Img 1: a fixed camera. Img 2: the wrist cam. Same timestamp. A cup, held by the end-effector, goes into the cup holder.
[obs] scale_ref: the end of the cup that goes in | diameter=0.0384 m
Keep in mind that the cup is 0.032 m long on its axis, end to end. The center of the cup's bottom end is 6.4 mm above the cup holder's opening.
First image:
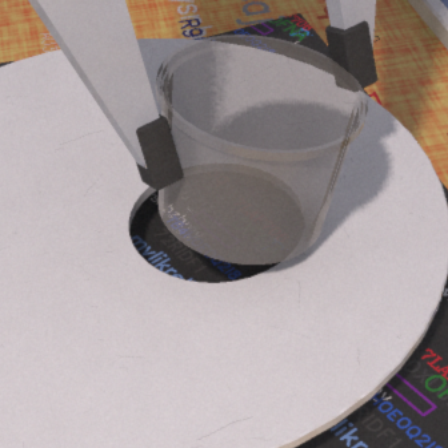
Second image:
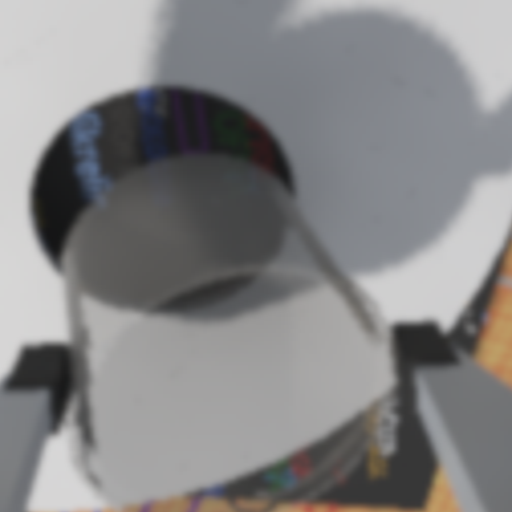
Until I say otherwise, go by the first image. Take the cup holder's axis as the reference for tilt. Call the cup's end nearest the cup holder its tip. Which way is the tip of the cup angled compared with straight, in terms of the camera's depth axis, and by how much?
Toward the camera, 3°

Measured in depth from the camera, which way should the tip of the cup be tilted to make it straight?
Away from the camera

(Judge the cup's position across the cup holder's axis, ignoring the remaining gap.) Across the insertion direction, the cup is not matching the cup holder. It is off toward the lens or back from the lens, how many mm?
Toward the lens, 3.9 mm.

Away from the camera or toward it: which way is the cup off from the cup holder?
toward

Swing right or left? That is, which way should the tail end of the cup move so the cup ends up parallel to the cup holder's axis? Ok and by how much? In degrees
10° left

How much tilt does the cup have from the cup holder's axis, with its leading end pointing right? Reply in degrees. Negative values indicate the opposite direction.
-10
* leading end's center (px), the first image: (240, 209)
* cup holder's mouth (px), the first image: (216, 219)
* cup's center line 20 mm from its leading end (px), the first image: (253, 138)
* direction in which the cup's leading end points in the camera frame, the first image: [-0.11, 0.71, 0.70]
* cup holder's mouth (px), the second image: (163, 205)
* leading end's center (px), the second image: (185, 260)
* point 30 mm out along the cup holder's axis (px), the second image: (169, 325)
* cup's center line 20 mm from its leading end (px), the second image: (216, 345)
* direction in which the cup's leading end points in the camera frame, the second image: [-0.26, -0.42, 0.87]
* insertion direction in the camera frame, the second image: [-0.09, -0.40, 0.91]
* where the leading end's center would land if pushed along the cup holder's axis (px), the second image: (184, 237)
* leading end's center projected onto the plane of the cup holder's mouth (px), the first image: (241, 229)

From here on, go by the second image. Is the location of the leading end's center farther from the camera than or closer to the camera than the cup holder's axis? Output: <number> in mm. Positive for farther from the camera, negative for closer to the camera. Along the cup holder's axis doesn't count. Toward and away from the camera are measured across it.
+6.3

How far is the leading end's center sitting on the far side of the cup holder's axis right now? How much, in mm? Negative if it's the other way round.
+6.3
